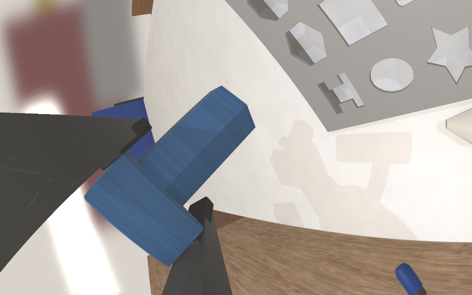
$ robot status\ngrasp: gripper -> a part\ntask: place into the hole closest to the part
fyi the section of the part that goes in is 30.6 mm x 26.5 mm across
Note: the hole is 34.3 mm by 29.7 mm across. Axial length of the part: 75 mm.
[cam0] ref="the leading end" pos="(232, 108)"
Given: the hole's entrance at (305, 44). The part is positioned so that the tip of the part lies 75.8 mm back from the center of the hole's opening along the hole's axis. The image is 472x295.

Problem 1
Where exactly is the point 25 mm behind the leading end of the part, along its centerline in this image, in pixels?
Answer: (197, 142)

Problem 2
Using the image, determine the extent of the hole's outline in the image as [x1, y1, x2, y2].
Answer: [285, 22, 326, 65]

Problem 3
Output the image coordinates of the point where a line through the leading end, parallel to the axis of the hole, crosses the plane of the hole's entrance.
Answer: (307, 47)

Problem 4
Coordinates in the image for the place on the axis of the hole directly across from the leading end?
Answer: (229, 105)

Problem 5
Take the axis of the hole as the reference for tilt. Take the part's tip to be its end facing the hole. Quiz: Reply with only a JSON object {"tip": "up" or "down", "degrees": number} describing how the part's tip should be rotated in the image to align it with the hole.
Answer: {"tip": "down", "degrees": 4}

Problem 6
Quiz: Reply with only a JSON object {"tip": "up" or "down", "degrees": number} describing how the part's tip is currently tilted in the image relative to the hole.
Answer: {"tip": "up", "degrees": 4}

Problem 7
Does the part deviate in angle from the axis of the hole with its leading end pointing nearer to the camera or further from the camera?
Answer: Nearer

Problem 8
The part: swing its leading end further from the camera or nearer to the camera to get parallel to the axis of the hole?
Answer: Further

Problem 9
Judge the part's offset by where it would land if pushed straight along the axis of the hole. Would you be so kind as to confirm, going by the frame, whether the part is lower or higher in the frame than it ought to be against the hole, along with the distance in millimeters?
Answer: Lower, 2 mm

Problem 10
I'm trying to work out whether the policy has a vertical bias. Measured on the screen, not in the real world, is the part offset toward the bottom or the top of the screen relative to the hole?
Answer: Bottom

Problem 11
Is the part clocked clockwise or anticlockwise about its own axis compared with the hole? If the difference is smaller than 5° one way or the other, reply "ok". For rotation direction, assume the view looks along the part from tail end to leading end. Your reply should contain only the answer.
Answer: Clockwise

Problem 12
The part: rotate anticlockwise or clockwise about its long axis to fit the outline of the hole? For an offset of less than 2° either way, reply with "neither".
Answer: Anticlockwise
